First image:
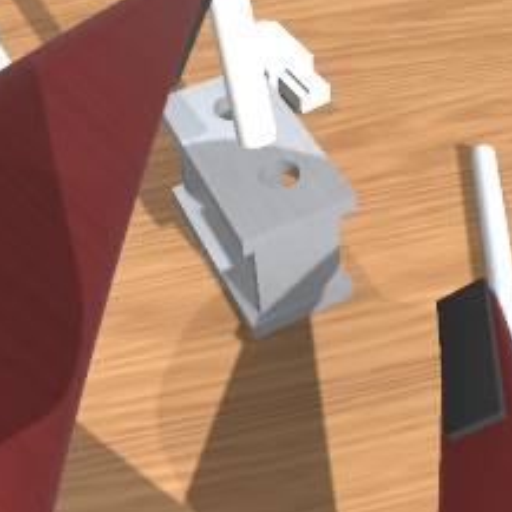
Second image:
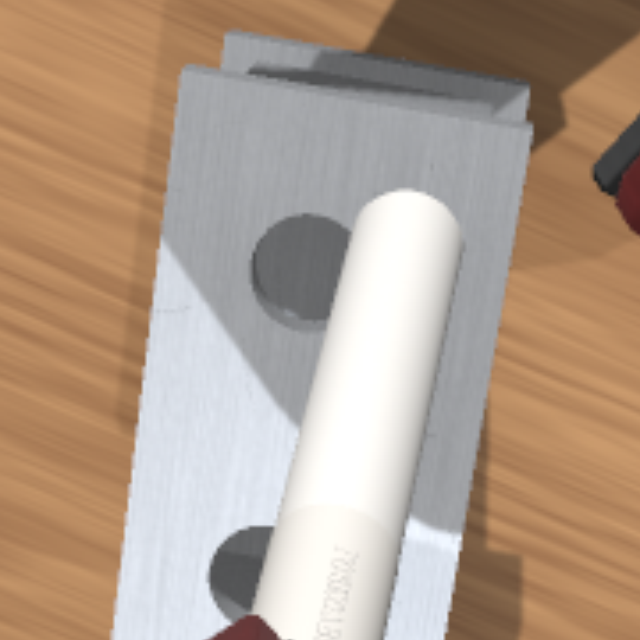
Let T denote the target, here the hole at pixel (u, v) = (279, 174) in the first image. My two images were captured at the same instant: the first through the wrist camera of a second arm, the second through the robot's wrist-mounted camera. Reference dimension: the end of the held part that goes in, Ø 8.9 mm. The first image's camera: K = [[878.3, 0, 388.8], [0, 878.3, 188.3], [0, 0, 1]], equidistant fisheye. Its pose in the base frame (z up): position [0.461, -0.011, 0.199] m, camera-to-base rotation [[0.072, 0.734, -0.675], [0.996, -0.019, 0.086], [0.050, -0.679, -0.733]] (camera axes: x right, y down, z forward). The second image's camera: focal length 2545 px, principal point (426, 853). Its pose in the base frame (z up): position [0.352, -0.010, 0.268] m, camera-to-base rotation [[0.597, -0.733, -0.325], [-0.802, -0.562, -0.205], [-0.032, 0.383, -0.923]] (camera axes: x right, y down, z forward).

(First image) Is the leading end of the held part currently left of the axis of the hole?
Yes

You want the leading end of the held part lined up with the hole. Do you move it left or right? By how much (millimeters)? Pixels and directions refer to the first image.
Right, 4.5 mm

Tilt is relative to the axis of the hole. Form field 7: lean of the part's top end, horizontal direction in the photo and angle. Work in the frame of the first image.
Left, 7.7°

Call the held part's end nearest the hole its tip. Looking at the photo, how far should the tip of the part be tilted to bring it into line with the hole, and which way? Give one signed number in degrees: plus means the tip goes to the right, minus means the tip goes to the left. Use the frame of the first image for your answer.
-7.7°

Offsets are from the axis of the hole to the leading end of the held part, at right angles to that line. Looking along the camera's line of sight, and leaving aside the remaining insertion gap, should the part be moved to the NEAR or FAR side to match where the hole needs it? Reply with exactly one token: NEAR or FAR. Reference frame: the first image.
FAR

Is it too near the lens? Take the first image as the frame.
Yes

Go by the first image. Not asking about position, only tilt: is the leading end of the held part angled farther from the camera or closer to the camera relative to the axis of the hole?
Closer

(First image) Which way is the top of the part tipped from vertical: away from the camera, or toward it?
away
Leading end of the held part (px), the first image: (257, 140)
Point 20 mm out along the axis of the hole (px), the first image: (275, 114)
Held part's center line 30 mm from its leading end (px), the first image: (230, 10)
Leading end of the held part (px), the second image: (409, 235)
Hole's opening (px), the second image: (308, 273)
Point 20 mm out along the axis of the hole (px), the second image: (290, 316)
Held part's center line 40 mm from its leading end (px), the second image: (333, 557)
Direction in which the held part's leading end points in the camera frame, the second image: [0.12, -0.72, 0.69]
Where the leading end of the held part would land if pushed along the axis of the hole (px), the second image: (419, 193)
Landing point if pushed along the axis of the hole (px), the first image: (263, 209)

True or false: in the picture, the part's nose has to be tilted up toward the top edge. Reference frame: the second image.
False

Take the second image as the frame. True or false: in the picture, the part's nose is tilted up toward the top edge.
True
